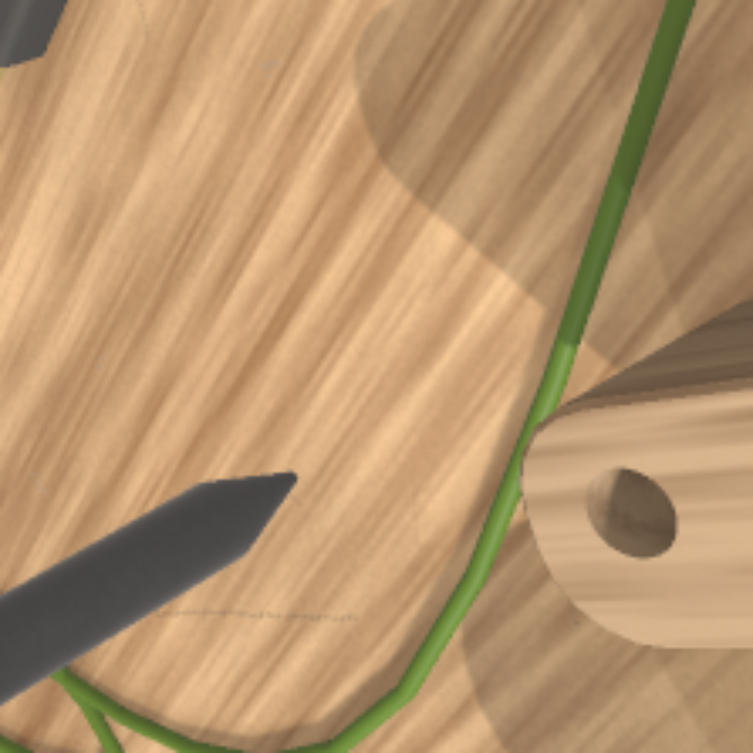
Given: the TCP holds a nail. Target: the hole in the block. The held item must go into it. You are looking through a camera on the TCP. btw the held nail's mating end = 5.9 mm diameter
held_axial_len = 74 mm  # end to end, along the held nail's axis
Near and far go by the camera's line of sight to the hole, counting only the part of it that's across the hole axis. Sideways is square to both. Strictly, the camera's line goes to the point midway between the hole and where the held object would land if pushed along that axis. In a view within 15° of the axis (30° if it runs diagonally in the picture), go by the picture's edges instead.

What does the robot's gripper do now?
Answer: Tilt the nail's rear end 2° away from the camera, pivoting on its leading end. Shift the nail 14 mm down in the image and 9 mm towards the camera. Then guide it straight in.

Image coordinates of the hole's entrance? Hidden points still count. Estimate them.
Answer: x=630, y=513

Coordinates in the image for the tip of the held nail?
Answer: x=292, y=477

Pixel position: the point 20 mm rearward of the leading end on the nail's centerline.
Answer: x=116, y=581

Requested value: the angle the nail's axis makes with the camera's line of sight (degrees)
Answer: 43

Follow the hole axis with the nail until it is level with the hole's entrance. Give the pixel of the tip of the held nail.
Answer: x=431, y=402

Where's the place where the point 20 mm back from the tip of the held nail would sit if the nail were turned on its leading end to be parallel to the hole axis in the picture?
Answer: x=105, y=578
